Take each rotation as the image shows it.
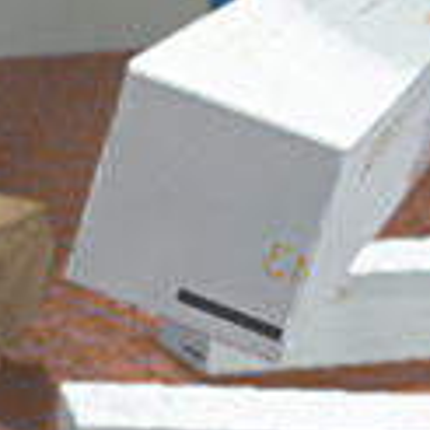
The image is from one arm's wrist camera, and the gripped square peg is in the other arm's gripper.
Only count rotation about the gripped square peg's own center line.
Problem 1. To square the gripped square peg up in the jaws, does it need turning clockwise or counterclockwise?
Counterclockwise

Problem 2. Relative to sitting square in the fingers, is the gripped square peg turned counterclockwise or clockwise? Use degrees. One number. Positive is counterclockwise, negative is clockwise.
-15
